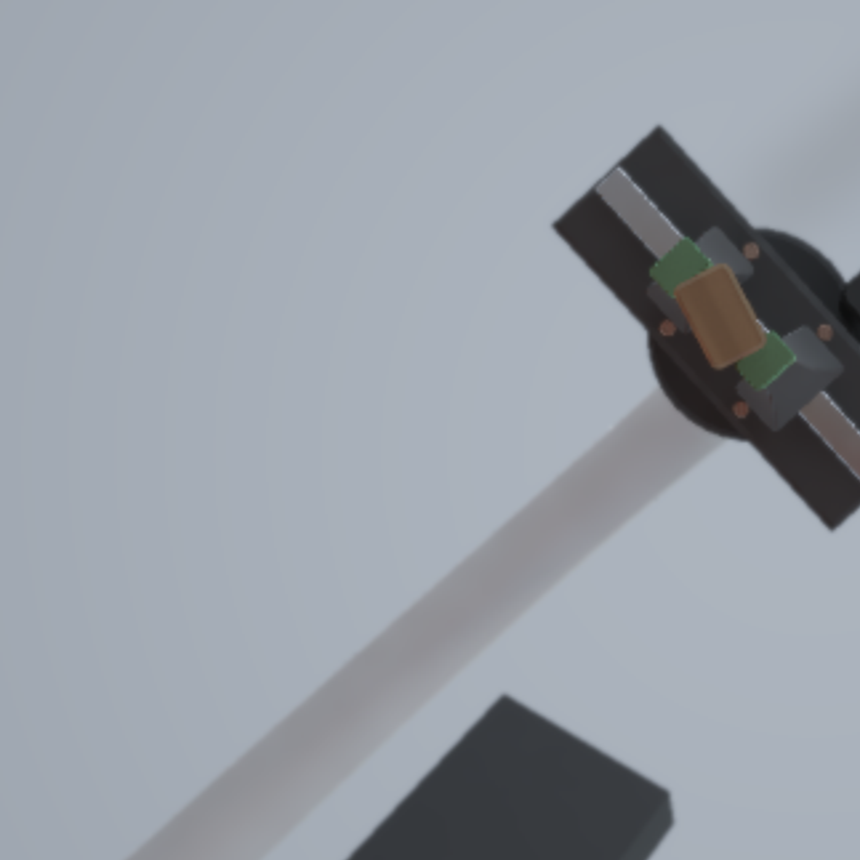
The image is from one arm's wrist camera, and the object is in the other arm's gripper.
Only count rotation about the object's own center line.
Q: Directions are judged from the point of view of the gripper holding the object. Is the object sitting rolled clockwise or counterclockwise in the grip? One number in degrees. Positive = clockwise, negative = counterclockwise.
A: -15.0
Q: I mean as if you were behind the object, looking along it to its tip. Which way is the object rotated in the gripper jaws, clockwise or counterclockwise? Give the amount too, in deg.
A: Counterclockwise, 15.0 degrees
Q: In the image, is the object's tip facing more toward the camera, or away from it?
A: Toward
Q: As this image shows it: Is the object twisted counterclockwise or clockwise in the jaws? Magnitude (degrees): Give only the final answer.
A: Clockwise, 15.0 degrees
